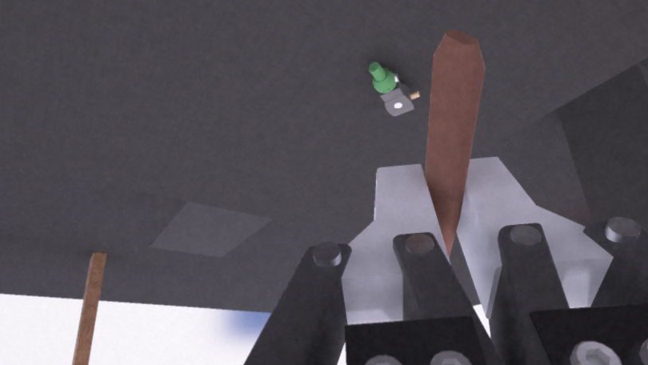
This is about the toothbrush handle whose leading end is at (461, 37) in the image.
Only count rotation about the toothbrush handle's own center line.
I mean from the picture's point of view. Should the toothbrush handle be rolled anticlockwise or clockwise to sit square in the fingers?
clockwise
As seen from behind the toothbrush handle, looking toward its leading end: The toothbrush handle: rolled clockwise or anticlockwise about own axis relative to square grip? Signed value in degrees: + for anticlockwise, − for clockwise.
-29
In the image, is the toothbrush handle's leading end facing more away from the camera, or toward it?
toward
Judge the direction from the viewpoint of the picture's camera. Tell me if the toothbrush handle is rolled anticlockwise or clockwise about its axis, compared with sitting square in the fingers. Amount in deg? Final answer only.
anticlockwise, 29 deg
